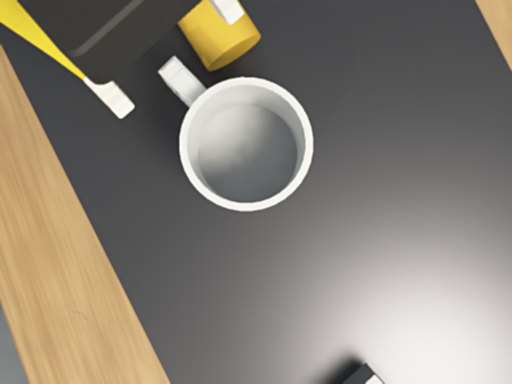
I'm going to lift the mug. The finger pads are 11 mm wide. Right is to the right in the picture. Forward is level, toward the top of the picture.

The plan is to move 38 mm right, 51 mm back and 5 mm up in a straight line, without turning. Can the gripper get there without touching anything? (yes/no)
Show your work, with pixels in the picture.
Path of the gripper's tip: (176, 59) to (251, 159)
Height above the table: 86 mm to 91 mm
Nothing is in the way.
Answer: yes
